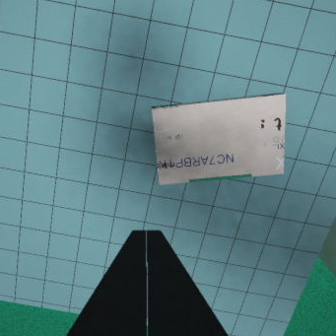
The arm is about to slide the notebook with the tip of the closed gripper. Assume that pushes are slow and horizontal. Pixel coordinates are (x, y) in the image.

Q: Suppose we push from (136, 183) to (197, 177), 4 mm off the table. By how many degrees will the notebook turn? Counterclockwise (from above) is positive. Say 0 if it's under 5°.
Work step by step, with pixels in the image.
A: In the image, it goes mostly right.
The center of mass is at (217, 140).
The push's line passes below the center of mass.
Pushing right, below the center of mass, turns it counterclockwise.
Answer: 19
